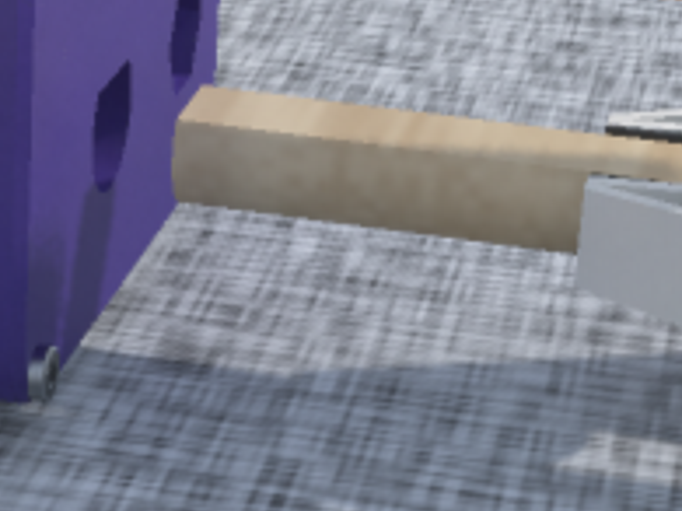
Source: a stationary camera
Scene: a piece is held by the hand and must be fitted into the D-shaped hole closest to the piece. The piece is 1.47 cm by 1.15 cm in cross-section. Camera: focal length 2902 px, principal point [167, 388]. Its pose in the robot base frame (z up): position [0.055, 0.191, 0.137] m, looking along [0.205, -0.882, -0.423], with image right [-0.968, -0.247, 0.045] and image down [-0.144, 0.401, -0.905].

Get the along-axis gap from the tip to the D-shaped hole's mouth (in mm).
9.0 mm
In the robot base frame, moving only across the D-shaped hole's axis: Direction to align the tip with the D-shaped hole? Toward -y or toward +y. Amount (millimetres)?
-y, 0.6 mm
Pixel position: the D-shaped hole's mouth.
[112, 119]
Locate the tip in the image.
[188, 137]
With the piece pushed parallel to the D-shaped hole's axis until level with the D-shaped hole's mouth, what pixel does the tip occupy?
[110, 127]
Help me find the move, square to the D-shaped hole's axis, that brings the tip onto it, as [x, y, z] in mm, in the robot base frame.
[0.0, -0.6, 0.7]
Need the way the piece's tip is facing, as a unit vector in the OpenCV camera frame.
[-0.97, -0.14, 0.21]
